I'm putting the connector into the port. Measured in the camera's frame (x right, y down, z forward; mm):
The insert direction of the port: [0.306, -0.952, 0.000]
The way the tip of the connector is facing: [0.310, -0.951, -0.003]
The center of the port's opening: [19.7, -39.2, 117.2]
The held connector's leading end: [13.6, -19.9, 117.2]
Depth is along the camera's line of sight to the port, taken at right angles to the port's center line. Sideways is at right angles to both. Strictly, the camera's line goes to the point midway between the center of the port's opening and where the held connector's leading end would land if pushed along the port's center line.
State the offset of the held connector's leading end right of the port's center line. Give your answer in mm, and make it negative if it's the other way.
+0.1
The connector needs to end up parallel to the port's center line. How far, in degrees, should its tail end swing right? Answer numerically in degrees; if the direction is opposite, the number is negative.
0
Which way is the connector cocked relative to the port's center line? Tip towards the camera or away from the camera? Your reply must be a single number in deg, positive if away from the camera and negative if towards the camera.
0
